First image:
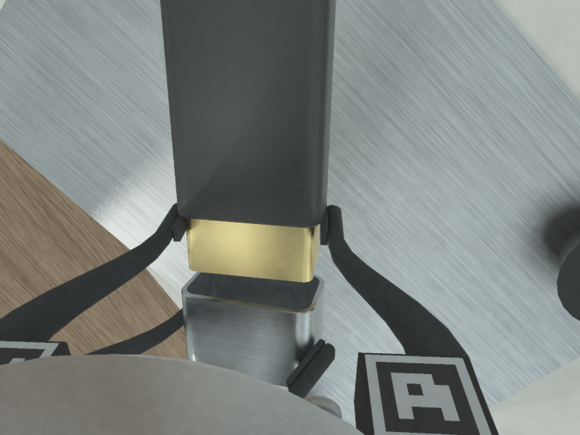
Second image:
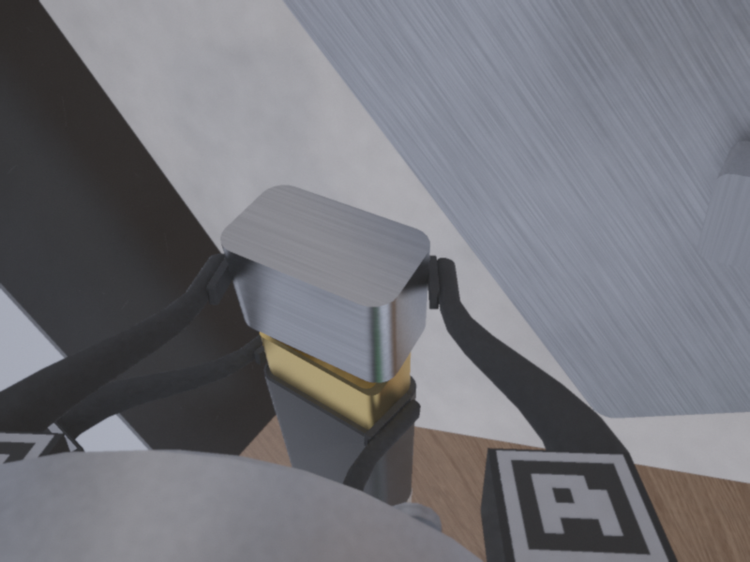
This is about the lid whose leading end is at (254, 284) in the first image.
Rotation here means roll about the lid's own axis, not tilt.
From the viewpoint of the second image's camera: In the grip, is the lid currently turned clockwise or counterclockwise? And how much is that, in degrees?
26.2° clockwise
